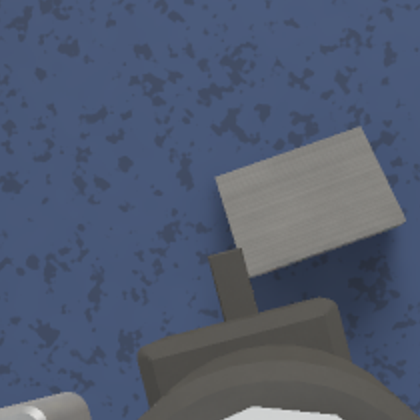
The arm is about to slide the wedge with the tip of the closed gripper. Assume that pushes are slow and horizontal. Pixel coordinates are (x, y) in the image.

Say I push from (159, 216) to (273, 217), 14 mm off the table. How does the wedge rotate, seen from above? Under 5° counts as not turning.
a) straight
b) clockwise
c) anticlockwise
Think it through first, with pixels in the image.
In the image, it goes mostly right.
The center of mass is at (311, 215).
The push's line passes through the center of mass.
Pushing right, through the center of mass, slides it with almost no turn.
Answer: a
